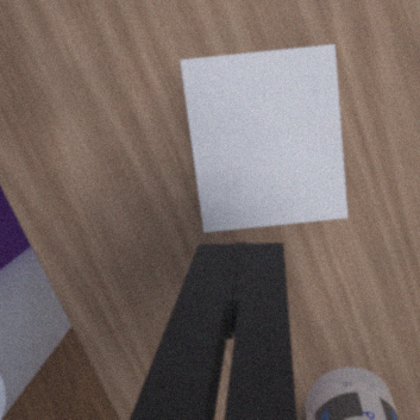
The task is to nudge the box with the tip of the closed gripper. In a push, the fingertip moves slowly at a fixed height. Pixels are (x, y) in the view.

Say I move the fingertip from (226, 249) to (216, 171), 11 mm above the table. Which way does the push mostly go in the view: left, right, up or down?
up

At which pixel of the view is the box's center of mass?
(267, 138)

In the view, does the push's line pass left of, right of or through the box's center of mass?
Left of it

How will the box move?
It slides, and turns clockwise by about 15° (seen from above).
